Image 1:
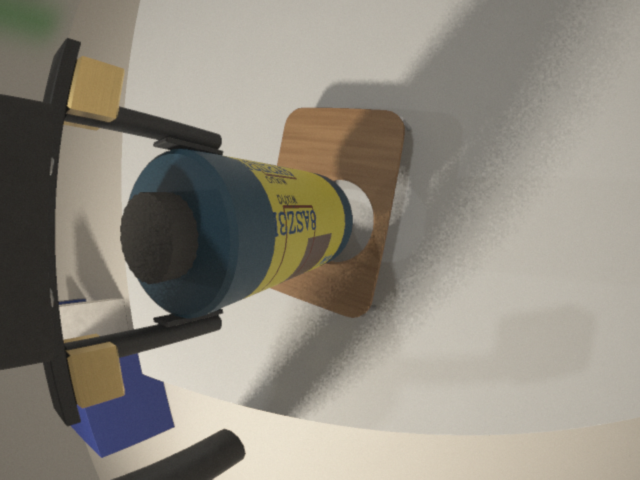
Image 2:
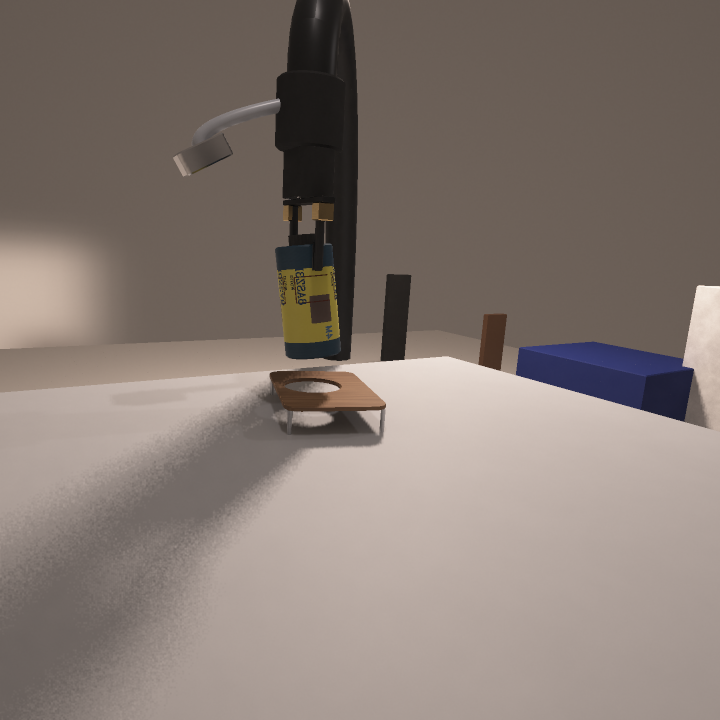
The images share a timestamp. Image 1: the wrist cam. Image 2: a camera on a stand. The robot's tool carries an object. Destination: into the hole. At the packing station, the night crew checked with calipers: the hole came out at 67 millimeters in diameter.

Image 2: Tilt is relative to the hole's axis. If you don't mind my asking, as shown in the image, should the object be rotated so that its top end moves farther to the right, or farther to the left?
Its top end should move 8° farther to the right.
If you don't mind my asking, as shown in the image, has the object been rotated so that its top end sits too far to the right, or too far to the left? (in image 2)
Its top end sits 8° too far to the left.
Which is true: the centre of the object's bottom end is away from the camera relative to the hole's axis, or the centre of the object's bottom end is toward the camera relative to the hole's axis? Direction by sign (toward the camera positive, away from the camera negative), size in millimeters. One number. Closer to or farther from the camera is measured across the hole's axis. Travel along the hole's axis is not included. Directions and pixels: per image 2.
-0.3
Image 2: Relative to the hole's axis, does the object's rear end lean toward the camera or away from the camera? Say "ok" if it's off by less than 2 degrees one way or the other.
ok
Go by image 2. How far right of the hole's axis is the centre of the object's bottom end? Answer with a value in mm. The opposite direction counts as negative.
-0.3
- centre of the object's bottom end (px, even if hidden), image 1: x=309, y=219
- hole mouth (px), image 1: x=333, y=220
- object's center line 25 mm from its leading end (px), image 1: x=292, y=221
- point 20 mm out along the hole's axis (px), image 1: x=321, y=219
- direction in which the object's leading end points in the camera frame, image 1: [0.40, -0.08, 0.91]
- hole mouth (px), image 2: x=312, y=384
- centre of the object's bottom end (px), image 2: x=313, y=354
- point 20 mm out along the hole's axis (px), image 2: x=313, y=368
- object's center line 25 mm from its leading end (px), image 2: x=311, y=333
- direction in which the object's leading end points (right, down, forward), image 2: [0.08, 0.98, 0.18]
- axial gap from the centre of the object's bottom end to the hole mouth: 37.4 mm
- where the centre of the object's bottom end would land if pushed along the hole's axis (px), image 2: x=312, y=384
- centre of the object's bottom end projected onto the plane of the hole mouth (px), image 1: x=333, y=221
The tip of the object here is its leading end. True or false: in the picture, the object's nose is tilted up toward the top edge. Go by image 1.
True
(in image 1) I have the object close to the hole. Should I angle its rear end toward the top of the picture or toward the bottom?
Top
